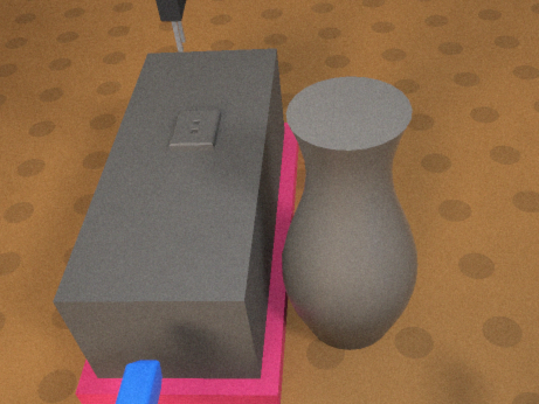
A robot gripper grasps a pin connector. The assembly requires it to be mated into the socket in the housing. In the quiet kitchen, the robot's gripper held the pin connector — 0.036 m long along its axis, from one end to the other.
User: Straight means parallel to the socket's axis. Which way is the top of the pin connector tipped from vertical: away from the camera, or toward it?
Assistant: toward
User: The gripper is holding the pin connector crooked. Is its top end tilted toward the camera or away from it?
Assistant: toward
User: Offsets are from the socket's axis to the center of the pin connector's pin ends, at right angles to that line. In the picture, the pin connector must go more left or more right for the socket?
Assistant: More left
